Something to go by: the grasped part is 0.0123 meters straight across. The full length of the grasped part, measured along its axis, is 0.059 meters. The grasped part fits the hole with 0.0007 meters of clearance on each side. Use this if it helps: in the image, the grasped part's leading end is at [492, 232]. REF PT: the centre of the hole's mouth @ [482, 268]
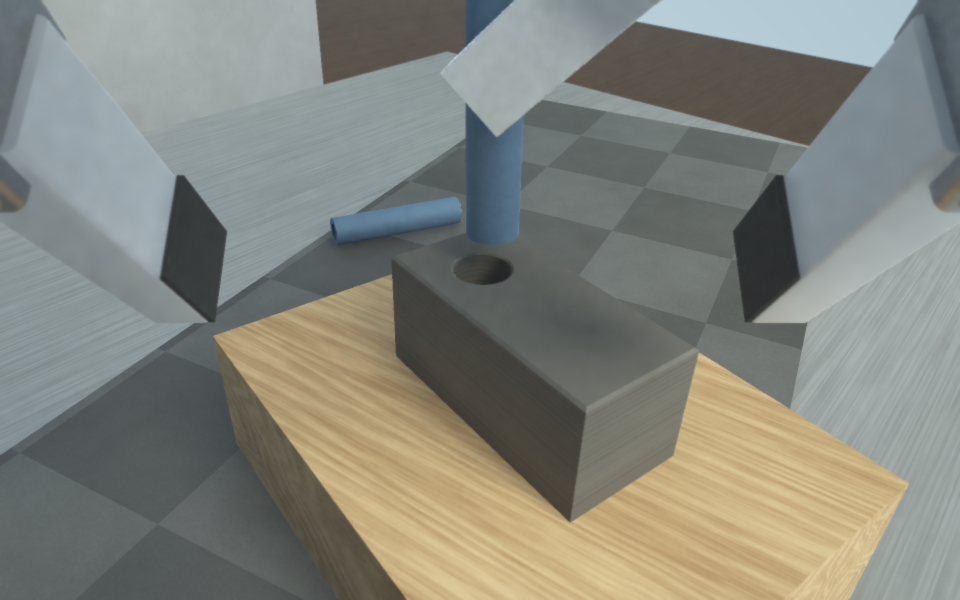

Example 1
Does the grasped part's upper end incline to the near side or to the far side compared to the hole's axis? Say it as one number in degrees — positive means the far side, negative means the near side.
+1.4

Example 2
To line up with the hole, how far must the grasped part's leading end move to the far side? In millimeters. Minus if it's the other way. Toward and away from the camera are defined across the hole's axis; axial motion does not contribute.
-3.6

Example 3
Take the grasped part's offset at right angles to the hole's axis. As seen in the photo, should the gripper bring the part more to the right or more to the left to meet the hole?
It should bring it more to the left.

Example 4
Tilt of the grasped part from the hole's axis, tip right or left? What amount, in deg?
right, 1.1 degrees
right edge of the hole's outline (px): [511, 269]
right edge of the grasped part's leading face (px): [518, 233]
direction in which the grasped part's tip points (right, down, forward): [-0.01, 0.85, 0.53]
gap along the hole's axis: 7.5 mm
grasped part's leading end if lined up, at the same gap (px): [483, 239]
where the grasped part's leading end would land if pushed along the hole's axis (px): [491, 260]
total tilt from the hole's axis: 1.8 degrees
